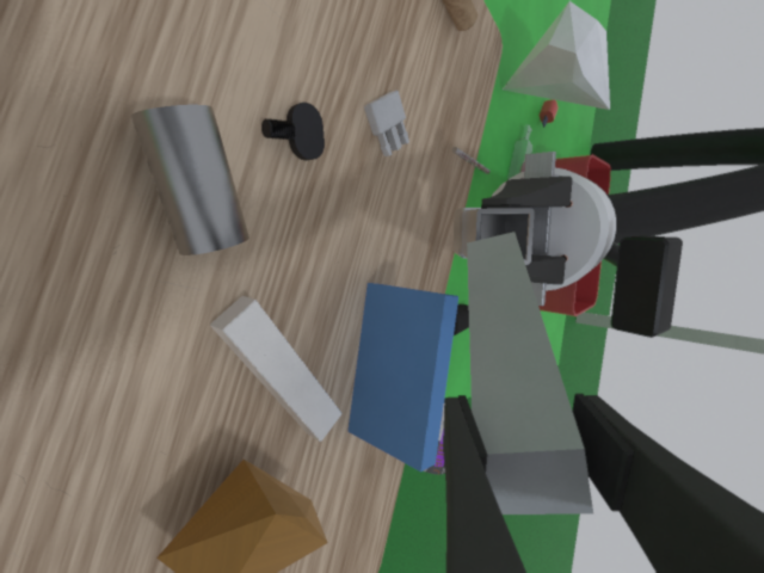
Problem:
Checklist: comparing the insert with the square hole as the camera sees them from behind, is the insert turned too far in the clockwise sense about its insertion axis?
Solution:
No

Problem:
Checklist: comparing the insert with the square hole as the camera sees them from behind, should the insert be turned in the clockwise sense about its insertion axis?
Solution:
Yes

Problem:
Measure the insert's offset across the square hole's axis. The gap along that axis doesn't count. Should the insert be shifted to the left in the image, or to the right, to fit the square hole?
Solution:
It should be shifted to the right.

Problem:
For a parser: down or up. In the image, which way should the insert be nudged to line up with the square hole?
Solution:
up

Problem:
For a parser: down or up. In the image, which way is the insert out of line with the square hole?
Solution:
down

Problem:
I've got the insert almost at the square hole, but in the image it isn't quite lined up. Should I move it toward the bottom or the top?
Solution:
top

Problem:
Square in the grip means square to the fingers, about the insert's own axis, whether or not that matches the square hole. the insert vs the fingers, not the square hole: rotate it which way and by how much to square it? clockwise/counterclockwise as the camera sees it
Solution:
clockwise, 18°

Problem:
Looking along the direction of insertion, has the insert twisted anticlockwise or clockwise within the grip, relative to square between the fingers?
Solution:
anticlockwise

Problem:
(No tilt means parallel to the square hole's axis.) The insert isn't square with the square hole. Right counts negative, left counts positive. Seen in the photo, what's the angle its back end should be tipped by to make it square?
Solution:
-8°

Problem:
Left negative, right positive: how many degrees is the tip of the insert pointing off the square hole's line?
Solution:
8°

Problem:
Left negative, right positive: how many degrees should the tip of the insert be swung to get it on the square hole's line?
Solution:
-8°

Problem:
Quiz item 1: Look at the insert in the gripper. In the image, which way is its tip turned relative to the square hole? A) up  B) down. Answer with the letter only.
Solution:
A

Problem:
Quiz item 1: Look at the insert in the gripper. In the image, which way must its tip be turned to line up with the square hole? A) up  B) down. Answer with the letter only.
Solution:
B
